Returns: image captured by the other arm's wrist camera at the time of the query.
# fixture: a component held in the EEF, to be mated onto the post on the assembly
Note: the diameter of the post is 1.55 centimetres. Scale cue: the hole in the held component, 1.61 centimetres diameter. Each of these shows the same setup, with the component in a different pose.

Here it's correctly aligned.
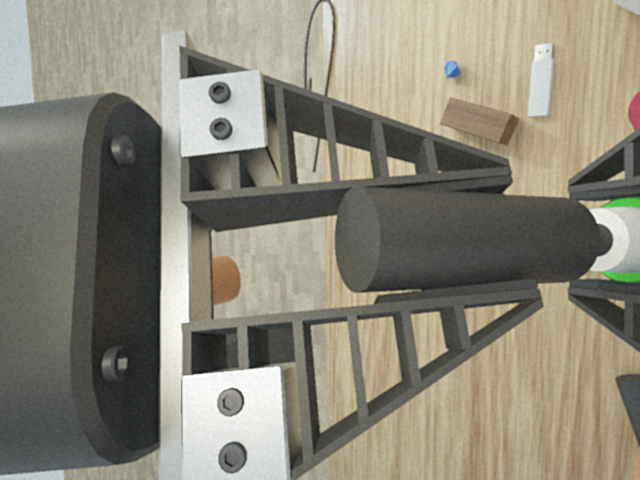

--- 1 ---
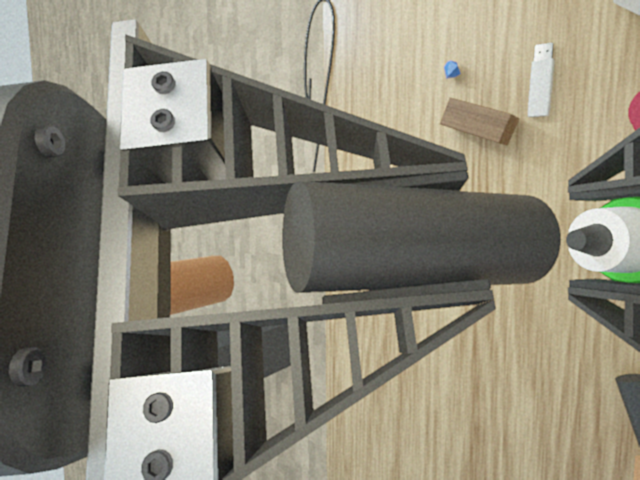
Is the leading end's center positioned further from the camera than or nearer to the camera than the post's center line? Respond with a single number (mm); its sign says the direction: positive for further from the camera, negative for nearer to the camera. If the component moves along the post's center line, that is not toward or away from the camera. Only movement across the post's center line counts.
0
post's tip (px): [575, 240]
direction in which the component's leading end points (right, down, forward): [0.94, 0.01, 0.34]

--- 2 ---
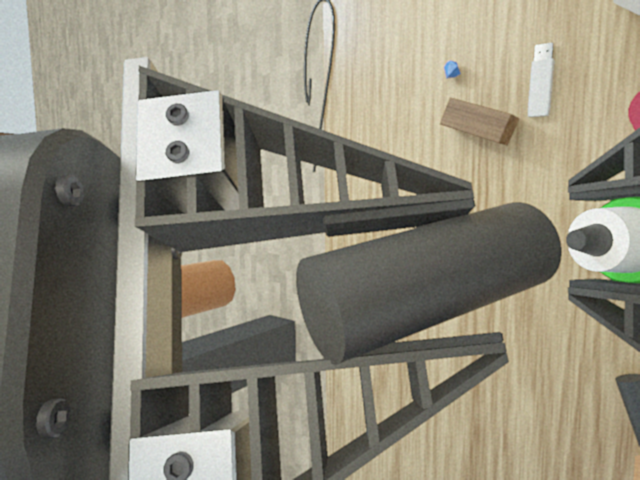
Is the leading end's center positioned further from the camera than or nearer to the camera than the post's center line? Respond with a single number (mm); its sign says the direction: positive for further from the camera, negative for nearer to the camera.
2
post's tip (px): [575, 240]
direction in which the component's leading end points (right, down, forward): [0.89, -0.23, 0.38]

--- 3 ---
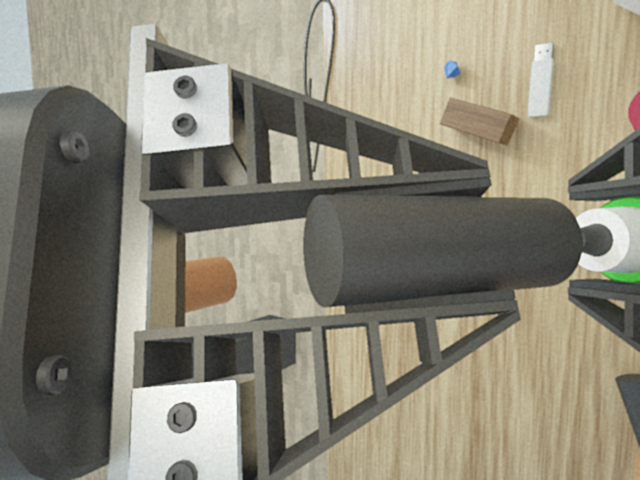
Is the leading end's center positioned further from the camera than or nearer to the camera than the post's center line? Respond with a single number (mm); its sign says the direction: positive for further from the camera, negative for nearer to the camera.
-2
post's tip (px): [575, 240]
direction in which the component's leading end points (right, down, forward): [0.94, -0.03, 0.35]

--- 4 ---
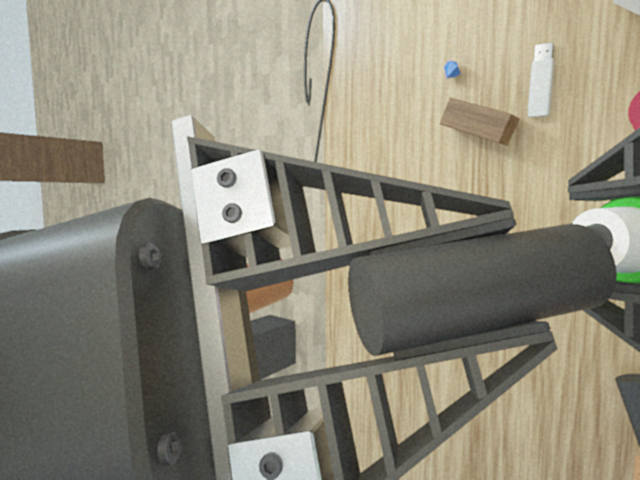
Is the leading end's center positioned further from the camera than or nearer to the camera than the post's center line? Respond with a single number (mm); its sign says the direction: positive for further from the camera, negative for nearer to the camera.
-2
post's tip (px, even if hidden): [575, 240]
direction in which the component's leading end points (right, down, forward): [0.96, -0.14, 0.22]

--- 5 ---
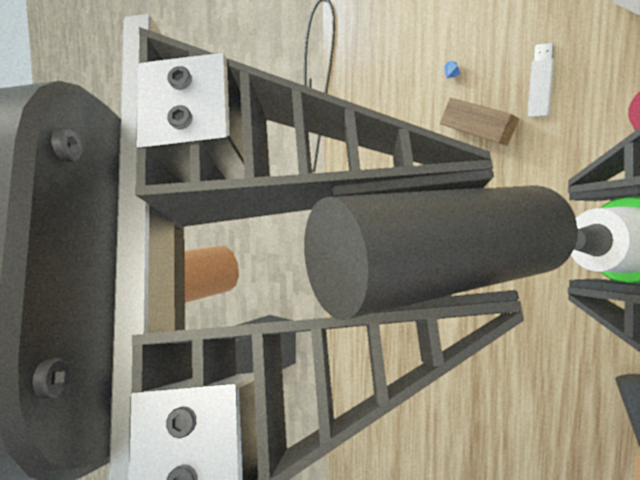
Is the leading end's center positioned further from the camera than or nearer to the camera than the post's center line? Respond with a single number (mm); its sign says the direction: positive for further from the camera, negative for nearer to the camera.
0
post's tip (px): [575, 240]
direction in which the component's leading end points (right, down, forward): [0.87, -0.10, 0.48]

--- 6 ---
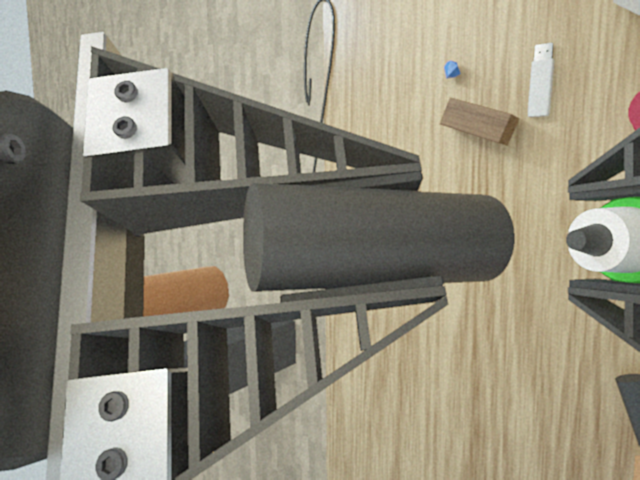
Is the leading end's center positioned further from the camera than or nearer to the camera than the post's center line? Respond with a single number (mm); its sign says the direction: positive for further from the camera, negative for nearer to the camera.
4
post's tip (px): [575, 240]
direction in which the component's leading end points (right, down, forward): [0.94, 0.00, 0.35]
